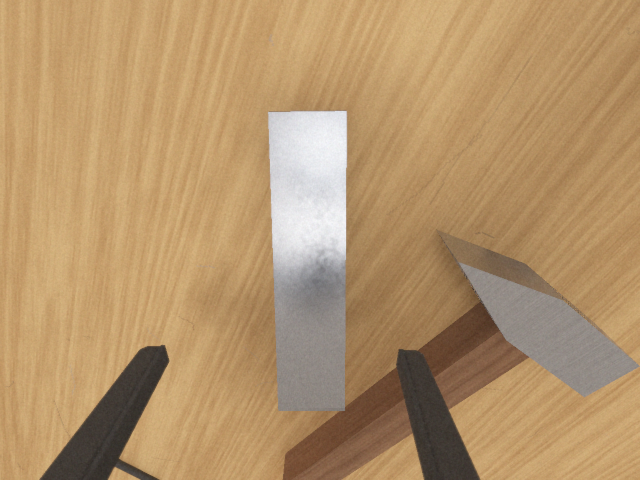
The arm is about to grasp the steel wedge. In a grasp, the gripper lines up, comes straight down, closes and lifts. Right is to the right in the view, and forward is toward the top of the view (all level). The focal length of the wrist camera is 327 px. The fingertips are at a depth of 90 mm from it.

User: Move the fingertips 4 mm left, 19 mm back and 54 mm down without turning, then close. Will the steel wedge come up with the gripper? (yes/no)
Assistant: yes

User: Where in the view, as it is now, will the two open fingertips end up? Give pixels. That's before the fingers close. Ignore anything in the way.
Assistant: [218, 289] and [358, 291]

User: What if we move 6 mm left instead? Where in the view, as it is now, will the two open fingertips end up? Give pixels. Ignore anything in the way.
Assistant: [146, 352] and [375, 356]

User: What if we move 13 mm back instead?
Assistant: [177, 383] and [392, 387]
